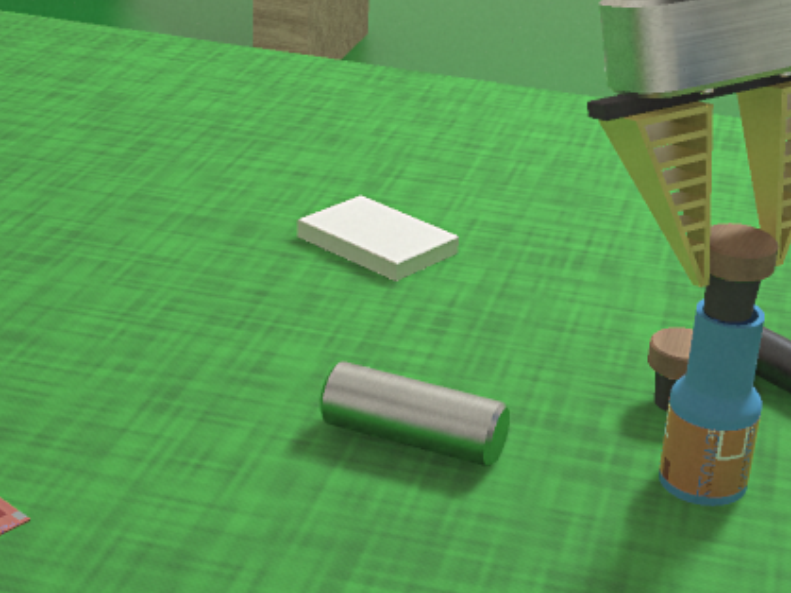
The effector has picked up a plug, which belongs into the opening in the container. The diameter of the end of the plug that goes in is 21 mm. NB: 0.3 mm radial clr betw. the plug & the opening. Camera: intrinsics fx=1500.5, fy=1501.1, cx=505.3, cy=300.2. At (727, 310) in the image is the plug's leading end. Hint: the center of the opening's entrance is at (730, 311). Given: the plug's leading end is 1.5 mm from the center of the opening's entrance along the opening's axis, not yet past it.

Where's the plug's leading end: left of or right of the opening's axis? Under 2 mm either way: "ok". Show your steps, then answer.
Lower end at (727, 310), opening at (730, 311)
Gap along the axis ≈ 1.5 mm
Pushed straight in, it lands at (727, 314)
Its miss has a component of 2.9 px left
Scale that way ≈ 2.64 px/mm
Offset = 2.9 / 2.64 = 1.1 mm
Answer: ok
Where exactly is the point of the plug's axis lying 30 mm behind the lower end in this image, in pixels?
(739, 239)
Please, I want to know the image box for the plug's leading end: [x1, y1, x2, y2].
[703, 299, 751, 322]
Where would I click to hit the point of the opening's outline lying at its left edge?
(702, 307)
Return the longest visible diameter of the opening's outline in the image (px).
56 px
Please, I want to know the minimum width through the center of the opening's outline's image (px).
25 px
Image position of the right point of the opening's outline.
(758, 316)
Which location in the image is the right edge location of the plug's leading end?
(751, 314)
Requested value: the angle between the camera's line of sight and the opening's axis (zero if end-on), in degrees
63°
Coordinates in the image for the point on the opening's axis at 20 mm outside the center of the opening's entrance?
(738, 265)
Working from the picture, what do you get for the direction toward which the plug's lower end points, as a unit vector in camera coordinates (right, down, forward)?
[-0.07, 0.88, 0.46]
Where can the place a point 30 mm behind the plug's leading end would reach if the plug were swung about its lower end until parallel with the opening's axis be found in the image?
(739, 239)
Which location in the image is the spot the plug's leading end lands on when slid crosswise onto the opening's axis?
(731, 308)
